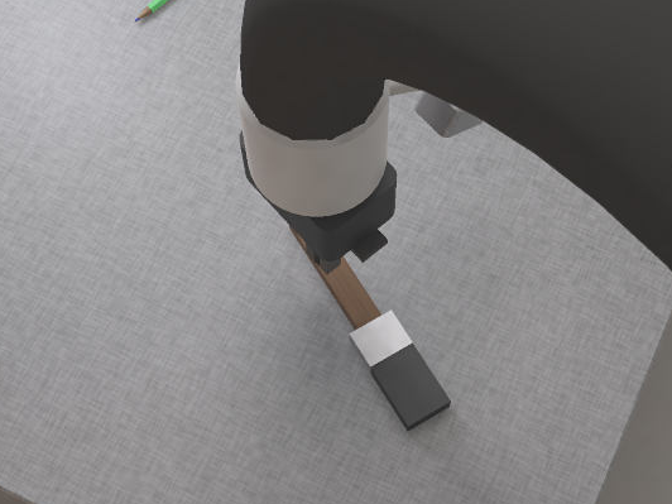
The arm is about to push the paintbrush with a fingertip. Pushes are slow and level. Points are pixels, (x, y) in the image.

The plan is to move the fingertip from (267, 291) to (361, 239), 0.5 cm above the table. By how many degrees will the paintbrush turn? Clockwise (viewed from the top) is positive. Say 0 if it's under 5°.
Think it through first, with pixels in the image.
In the image, it goes mostly right.
The center of mass is at (368, 322).
The push's line passes above the center of mass.
Pushing right, above the center of mass, turns it clockwise.
Answer: 27
